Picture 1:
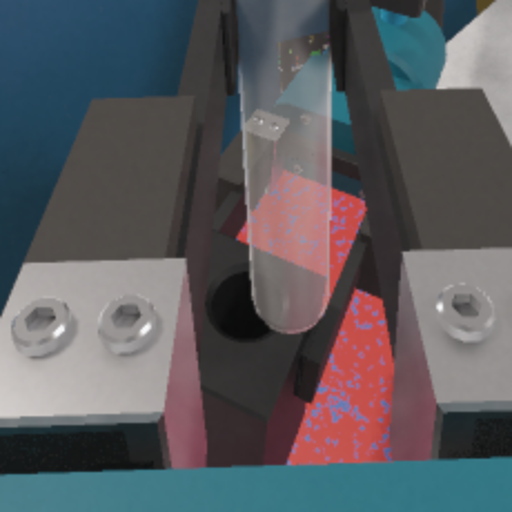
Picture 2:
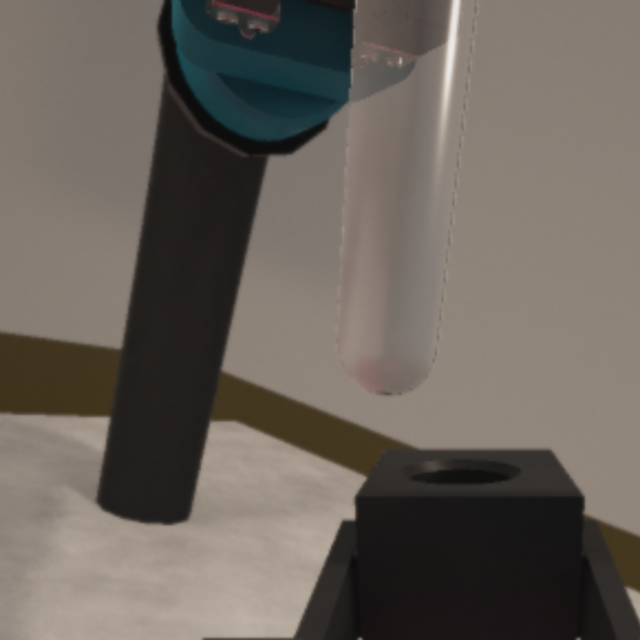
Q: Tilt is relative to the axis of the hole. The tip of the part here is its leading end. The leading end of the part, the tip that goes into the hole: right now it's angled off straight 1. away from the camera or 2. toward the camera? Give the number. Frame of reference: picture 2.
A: 1

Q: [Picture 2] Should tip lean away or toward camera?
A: toward

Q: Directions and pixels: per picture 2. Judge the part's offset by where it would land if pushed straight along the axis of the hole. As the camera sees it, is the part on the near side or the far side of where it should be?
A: the far side

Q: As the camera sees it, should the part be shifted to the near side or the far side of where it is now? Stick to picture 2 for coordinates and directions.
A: the near side

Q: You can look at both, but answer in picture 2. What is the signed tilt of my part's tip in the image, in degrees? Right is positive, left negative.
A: -7°

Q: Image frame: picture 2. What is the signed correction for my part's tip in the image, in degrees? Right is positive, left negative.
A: 7°

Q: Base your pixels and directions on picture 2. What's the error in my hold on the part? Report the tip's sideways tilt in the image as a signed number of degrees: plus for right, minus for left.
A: -7°

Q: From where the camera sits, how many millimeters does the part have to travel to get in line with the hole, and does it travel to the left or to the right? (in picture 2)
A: 16.6 mm, to the right

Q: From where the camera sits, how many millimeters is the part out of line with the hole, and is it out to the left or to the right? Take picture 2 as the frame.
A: 16.6 mm, to the left

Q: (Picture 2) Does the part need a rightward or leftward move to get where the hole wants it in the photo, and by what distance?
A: Rightward, 16.6 mm
